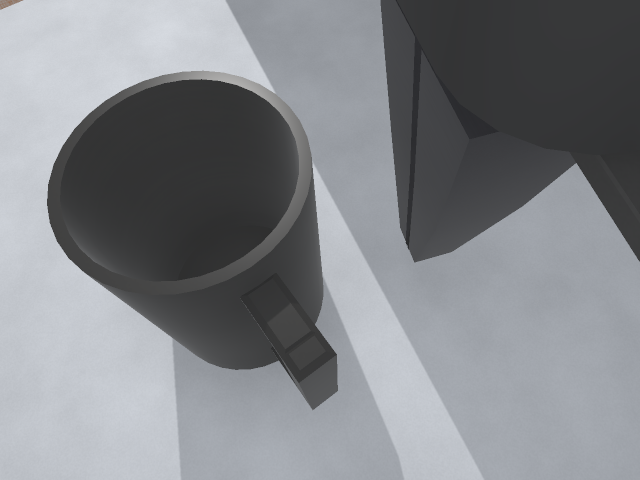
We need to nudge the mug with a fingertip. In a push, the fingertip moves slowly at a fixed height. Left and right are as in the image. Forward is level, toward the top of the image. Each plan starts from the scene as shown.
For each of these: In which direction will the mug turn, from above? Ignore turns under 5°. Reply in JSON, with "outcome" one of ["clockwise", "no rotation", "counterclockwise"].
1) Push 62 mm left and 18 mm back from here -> {"outcome": "no rotation"}
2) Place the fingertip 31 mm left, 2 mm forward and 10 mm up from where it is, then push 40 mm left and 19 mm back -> {"outcome": "no rotation"}
